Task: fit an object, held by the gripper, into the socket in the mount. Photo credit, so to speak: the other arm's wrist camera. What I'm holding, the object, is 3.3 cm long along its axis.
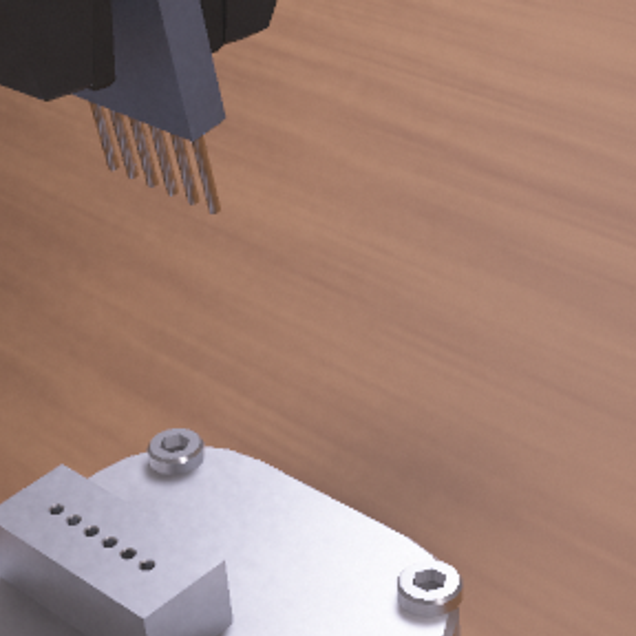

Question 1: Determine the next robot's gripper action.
Tilt the object's upper end 6.2° right and 4.2° away from the camera, pivoting on its tip. Twist it 2.1° counterclockwise, as seen from its upper end. Move the object 10 mm left and 6 mm towards the camera. Then push it straight in.
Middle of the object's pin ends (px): [163, 188]
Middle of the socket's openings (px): [100, 536]
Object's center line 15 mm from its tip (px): [119, 23]
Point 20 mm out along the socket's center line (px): [65, 355]
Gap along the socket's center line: 31 mm
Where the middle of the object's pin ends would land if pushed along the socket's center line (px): [203, 480]
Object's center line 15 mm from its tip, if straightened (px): [138, 12]
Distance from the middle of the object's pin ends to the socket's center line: 12 mm
